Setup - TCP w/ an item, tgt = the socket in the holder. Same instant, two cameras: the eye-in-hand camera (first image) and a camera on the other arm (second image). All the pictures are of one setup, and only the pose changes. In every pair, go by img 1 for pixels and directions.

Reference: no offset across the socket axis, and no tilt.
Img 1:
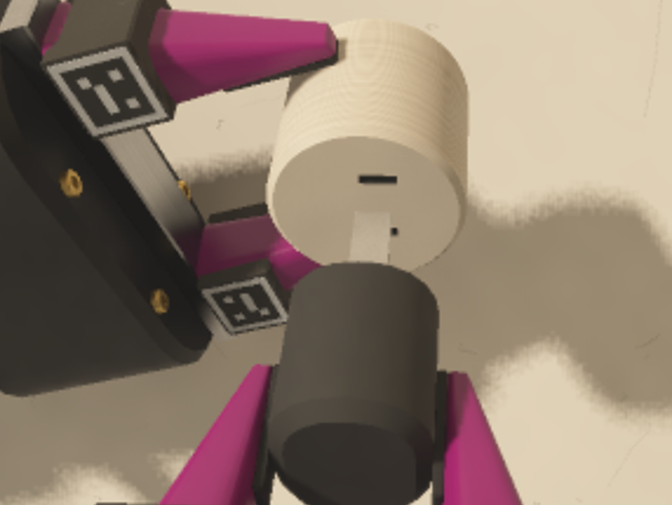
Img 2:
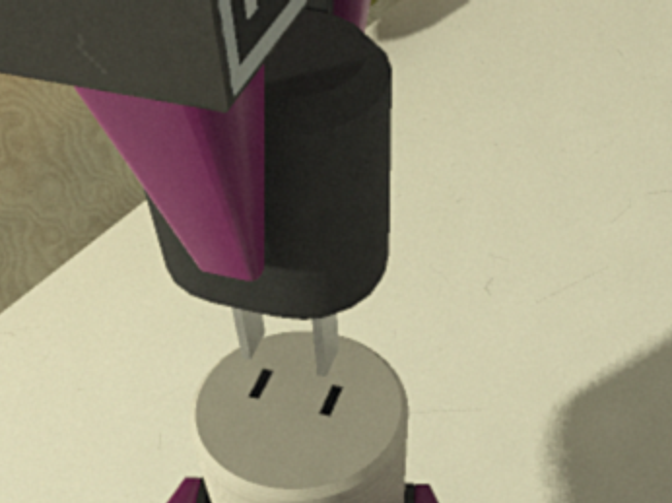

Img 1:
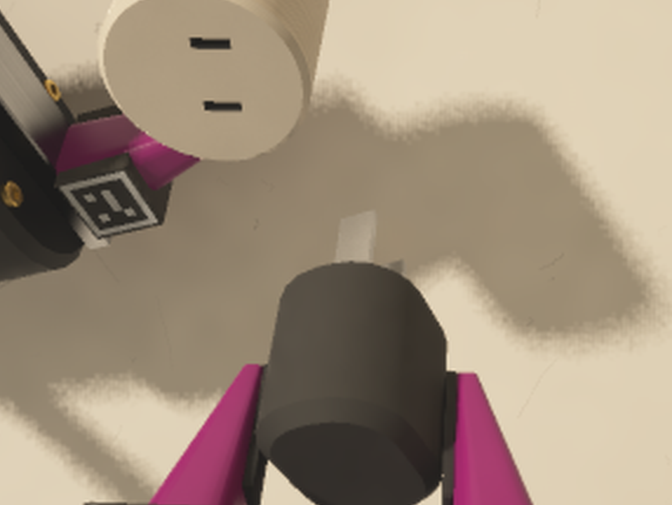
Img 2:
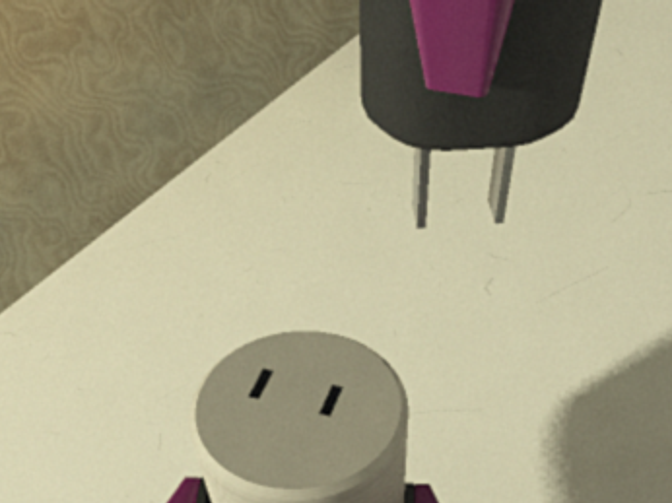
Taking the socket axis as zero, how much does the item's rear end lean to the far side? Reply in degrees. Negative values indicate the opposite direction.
0.0
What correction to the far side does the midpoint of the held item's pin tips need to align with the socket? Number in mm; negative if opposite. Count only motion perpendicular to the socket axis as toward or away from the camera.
-11.9
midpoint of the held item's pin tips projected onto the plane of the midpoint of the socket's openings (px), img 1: (382, 169)

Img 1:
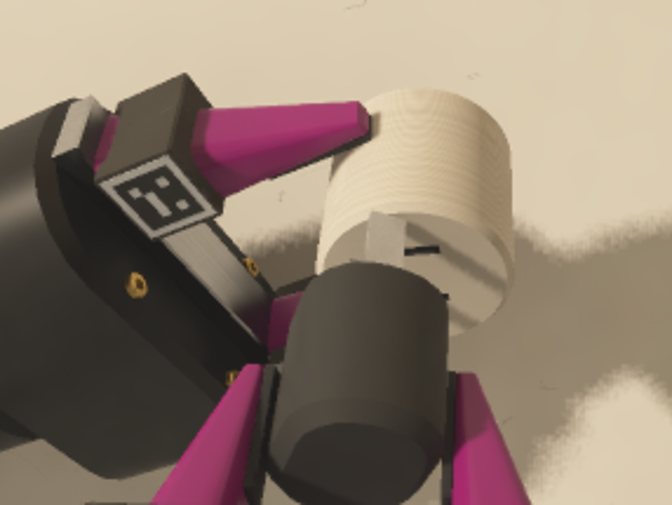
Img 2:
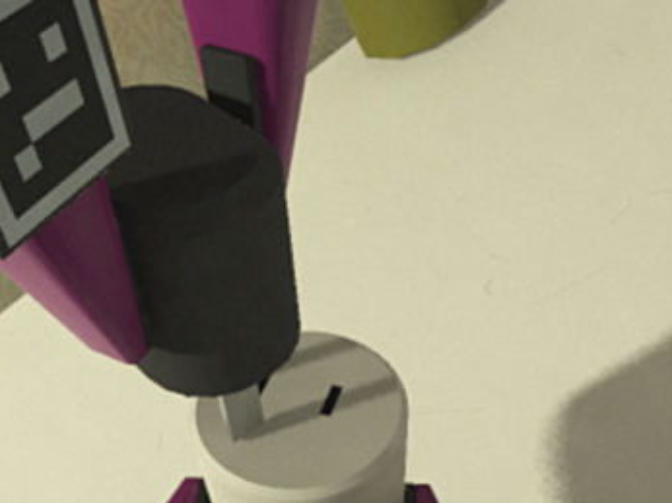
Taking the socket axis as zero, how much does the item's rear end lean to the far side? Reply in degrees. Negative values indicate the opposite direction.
0.0
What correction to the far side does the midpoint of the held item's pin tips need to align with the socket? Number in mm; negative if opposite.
8.0
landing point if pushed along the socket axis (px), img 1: (376, 239)
